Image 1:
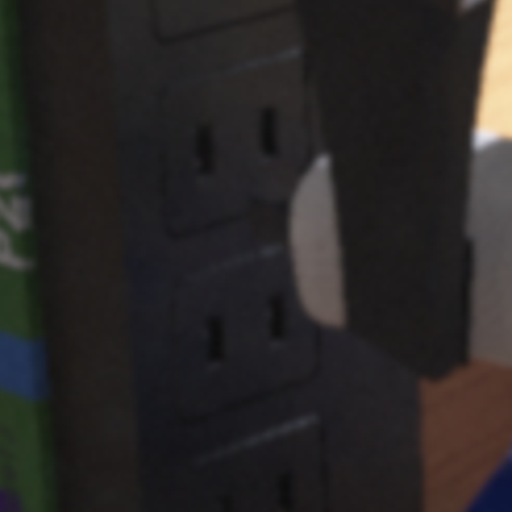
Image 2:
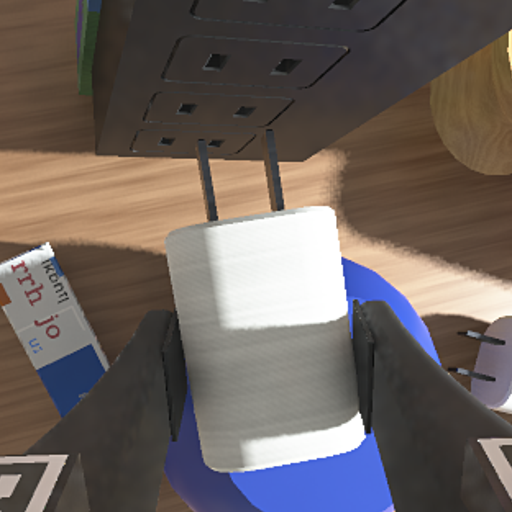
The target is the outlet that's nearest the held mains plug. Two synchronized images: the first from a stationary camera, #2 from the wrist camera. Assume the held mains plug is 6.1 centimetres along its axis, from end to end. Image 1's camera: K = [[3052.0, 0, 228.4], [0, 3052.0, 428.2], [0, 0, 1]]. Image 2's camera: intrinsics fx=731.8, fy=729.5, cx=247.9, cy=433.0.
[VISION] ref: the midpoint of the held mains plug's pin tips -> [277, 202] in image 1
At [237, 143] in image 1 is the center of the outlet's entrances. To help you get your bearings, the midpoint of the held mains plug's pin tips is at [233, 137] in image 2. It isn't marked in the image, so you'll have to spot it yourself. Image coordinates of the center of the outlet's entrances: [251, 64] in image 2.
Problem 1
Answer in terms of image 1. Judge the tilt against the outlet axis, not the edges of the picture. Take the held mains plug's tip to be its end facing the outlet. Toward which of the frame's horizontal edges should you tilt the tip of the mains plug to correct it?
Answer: Toward the top edge

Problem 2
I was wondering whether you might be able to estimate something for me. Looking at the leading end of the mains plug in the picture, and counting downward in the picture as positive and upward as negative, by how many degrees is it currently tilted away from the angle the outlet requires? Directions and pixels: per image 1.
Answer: +4°

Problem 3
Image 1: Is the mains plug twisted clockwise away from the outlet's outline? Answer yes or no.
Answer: No

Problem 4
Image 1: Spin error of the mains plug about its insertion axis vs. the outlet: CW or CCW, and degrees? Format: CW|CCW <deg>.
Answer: CCW 7

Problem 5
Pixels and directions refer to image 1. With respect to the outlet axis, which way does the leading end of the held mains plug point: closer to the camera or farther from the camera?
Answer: Closer

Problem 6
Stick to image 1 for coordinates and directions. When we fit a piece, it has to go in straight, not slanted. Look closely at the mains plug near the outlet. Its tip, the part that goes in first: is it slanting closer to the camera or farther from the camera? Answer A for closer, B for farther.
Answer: A

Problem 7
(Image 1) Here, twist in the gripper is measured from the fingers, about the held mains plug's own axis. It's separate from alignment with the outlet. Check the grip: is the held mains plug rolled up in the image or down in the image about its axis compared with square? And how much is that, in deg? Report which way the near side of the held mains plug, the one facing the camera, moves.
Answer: 9 degrees up

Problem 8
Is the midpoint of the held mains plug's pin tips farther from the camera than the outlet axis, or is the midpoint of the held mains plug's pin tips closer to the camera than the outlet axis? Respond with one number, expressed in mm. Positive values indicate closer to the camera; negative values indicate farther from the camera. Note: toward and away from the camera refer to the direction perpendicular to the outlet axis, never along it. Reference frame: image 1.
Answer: -1

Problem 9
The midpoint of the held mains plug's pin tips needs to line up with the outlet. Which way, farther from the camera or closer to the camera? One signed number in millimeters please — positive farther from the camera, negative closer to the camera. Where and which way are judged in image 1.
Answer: -1
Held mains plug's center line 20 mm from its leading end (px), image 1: [383, 223]
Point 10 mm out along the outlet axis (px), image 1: [281, 155]
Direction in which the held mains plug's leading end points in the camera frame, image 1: [-0.76, -0.20, 0.62]
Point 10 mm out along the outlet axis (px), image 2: [252, 124]
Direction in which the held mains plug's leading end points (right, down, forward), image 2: [-0.16, -0.97, -0.19]
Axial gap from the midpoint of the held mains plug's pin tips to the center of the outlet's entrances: 11 mm
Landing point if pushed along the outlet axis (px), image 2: [231, 76]
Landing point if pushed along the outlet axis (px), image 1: [229, 188]
